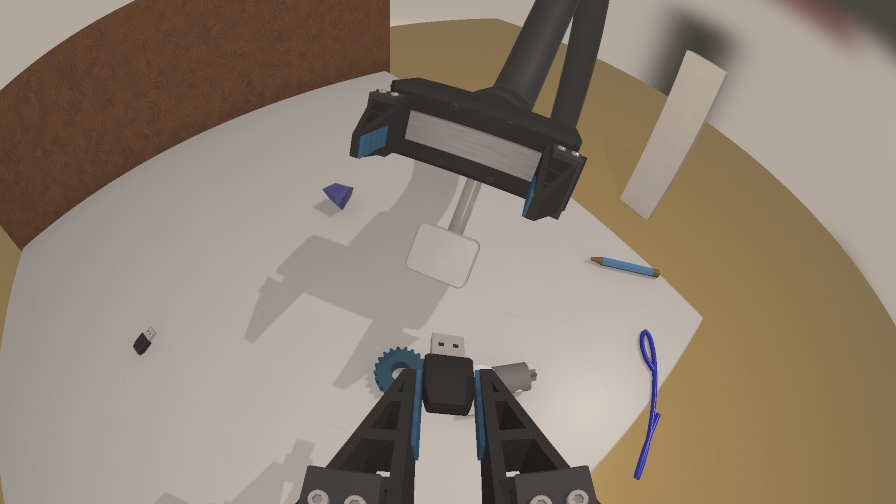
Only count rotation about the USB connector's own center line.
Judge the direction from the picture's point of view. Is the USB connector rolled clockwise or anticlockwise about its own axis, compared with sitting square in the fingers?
Clockwise

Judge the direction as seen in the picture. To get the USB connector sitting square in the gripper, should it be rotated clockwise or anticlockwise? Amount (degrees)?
11 degrees anticlockwise

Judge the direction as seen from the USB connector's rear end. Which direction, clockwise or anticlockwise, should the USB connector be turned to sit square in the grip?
Anticlockwise

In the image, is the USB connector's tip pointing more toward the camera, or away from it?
Away
